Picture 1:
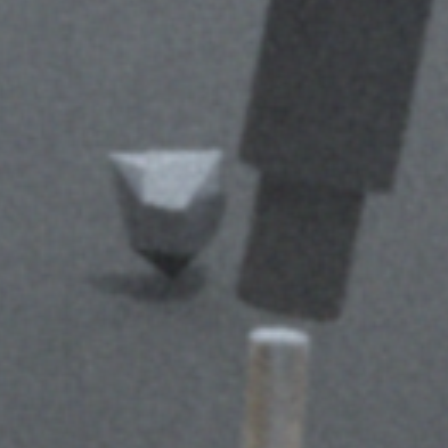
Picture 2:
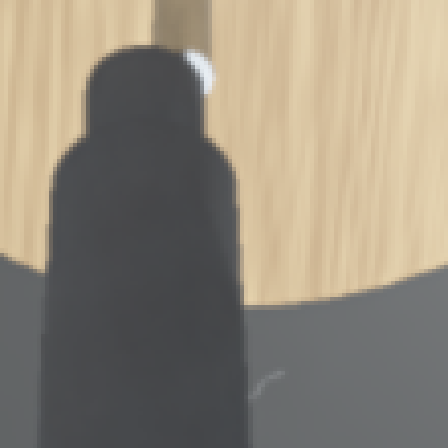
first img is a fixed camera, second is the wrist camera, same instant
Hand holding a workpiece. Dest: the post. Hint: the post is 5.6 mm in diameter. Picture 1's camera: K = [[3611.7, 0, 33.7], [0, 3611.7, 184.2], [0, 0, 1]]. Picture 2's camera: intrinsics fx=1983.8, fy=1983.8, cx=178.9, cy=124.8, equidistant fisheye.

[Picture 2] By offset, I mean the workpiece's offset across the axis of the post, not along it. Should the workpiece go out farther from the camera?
Yes
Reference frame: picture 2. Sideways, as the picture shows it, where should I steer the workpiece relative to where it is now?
Further right
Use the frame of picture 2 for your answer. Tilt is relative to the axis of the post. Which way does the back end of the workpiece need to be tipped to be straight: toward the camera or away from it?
The back end needs to be tipped toward the camera.
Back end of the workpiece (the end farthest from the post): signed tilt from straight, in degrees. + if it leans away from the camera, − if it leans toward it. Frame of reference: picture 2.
9°
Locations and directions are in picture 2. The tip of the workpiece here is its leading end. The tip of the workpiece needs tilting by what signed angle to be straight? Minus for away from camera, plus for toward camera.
-9°
